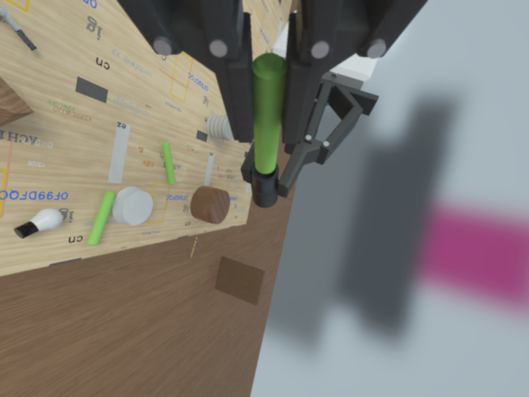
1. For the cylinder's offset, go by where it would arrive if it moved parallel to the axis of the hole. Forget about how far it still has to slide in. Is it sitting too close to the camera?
Yes
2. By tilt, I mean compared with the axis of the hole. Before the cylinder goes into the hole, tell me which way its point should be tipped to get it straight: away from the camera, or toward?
Toward
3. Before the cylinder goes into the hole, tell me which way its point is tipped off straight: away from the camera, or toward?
Away
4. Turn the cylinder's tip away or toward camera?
toward
